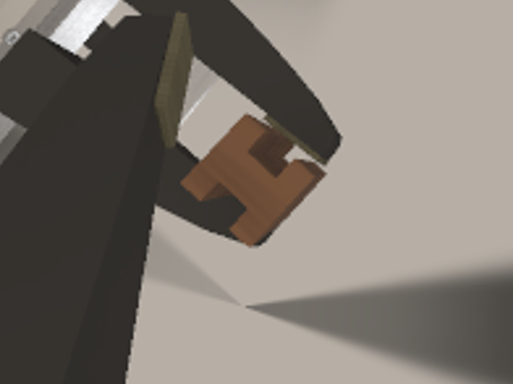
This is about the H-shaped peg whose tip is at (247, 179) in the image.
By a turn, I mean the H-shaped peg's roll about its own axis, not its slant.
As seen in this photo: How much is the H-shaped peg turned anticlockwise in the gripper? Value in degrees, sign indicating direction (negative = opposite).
-5
